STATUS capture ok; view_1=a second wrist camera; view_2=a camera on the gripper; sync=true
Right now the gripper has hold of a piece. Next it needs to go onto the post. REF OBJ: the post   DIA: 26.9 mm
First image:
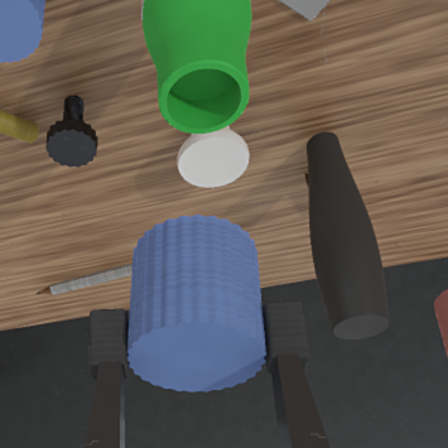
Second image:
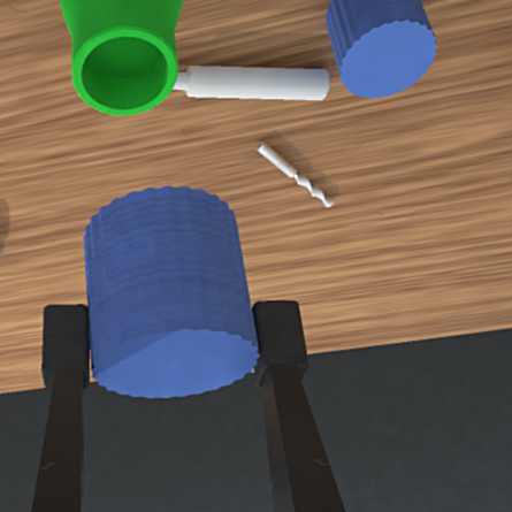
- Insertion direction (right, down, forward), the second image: [0.00, -0.86, 0.52]
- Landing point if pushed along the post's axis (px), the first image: [184, 109]
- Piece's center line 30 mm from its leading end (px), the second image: [174, 364]
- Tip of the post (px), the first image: [203, 100]
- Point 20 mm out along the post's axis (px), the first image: [208, 151]
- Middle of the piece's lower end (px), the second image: [159, 234]
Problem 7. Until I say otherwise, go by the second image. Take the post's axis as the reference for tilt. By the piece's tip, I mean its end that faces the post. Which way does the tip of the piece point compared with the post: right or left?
Left
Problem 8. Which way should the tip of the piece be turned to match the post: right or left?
Right
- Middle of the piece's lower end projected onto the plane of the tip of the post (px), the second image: [148, 65]
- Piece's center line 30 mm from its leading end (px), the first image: [195, 358]
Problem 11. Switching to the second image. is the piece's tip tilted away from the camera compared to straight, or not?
no
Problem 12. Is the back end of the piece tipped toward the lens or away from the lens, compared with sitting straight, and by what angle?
Away from the lens, 6°
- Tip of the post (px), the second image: [124, 75]
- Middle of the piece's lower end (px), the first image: [194, 258]
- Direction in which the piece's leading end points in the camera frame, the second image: [-0.05, -0.90, 0.43]
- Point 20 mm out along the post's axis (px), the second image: [127, 130]
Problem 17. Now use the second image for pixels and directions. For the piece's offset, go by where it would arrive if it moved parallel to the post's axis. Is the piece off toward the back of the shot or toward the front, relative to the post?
Toward the front
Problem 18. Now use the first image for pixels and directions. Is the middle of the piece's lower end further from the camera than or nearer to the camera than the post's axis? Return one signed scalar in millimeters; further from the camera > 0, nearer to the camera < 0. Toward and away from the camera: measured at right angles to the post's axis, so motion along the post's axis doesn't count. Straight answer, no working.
2.3
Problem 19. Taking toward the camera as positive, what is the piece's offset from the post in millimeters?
-2.3 mm
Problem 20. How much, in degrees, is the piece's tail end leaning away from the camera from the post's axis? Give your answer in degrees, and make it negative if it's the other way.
-6
